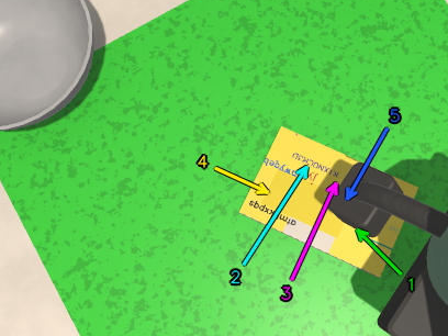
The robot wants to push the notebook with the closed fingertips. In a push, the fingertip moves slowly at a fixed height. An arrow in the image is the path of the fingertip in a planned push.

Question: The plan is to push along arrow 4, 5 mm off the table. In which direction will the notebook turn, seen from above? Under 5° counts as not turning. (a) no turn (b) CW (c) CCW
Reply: a
